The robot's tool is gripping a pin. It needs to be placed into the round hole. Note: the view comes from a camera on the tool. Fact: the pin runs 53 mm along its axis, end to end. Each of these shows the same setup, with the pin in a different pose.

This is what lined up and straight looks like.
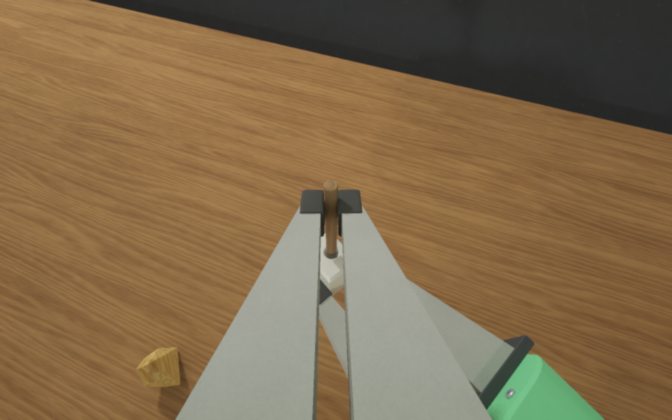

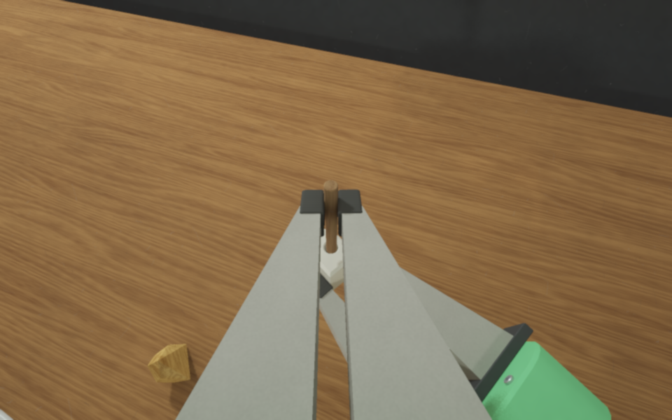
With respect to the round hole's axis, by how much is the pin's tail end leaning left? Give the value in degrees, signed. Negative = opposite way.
-2

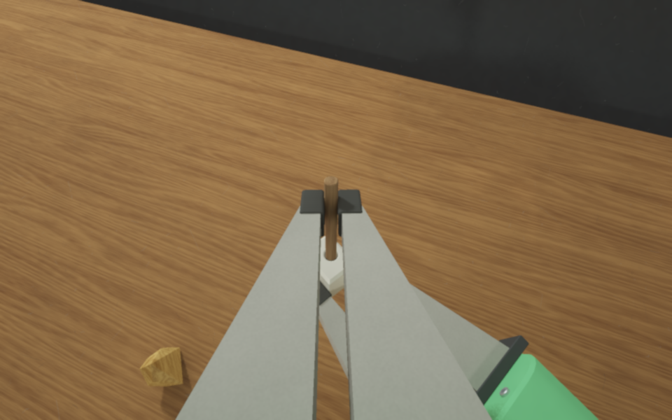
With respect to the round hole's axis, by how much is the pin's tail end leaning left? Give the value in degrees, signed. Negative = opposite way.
0

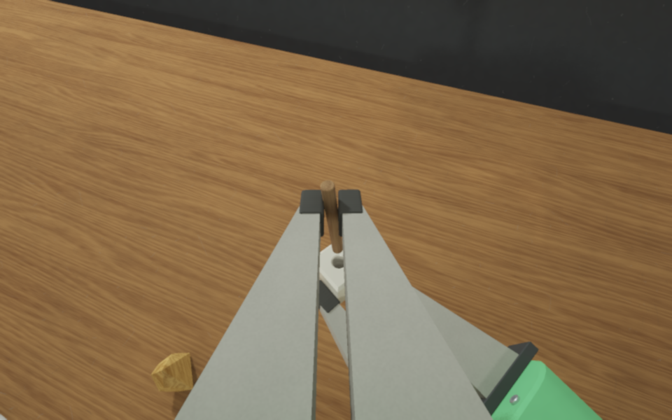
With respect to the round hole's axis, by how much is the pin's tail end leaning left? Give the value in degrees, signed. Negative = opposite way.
4
